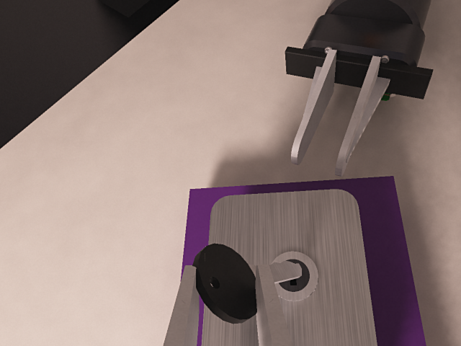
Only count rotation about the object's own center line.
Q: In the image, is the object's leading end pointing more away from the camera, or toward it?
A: away

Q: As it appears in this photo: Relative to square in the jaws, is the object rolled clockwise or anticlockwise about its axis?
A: anticlockwise

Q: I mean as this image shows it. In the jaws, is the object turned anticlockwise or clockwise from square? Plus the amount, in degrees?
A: anticlockwise, 32°
